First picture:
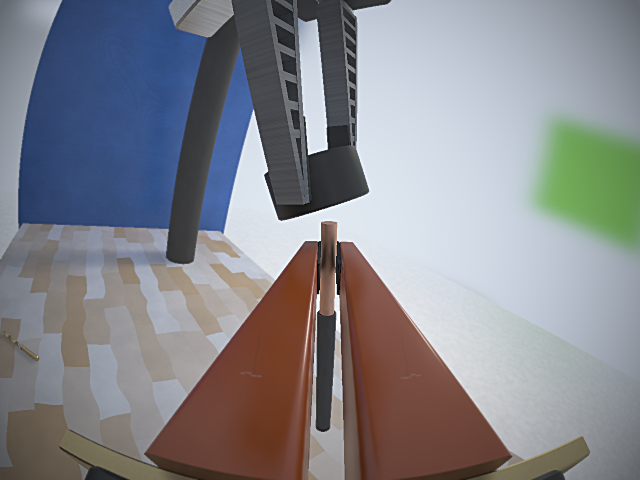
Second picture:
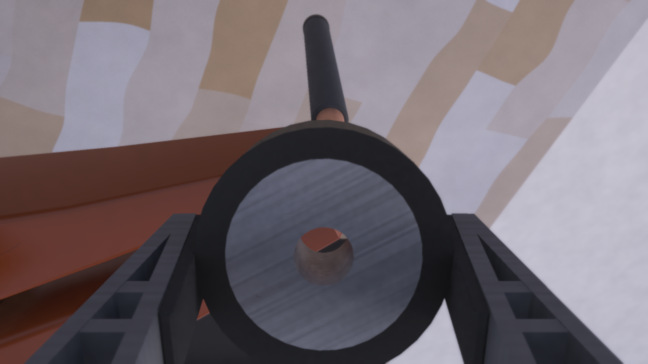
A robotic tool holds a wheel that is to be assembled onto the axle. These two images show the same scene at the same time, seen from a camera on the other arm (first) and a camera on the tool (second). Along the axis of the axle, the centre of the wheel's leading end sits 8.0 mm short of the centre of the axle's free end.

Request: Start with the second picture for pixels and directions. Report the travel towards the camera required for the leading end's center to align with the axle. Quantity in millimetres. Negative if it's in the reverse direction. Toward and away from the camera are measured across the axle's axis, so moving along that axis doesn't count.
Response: -1.1
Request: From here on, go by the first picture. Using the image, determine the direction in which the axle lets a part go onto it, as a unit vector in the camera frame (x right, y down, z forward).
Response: [-0.02, 0.96, 0.27]
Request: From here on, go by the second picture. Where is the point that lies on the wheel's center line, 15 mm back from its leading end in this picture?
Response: (323, 247)
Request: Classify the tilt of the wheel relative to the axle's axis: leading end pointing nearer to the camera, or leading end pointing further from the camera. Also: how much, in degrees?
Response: 19.4 degrees further
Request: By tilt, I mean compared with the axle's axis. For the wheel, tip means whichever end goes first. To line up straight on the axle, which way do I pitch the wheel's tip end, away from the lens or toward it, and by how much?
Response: Toward the lens, 19.4°
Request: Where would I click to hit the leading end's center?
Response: (323, 228)
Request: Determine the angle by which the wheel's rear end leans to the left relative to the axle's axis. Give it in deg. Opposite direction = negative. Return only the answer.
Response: +0.6
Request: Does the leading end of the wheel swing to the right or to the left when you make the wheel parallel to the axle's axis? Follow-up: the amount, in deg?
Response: 0.6 degrees left
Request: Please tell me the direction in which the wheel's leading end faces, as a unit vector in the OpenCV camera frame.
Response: [0.00, -0.15, 0.99]
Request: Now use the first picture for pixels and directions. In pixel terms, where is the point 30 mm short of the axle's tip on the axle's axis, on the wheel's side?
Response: (330, 155)
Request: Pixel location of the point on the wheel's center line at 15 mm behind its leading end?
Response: (313, 173)
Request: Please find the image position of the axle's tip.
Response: (329, 222)
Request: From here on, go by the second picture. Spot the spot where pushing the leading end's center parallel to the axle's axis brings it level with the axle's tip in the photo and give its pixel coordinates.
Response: (321, 207)
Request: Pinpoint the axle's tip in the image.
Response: (343, 209)
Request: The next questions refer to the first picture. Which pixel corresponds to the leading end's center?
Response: (324, 206)
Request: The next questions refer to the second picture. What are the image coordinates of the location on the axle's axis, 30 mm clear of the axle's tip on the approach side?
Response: (357, 302)
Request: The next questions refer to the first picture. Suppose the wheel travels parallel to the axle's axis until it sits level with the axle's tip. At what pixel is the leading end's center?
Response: (323, 224)
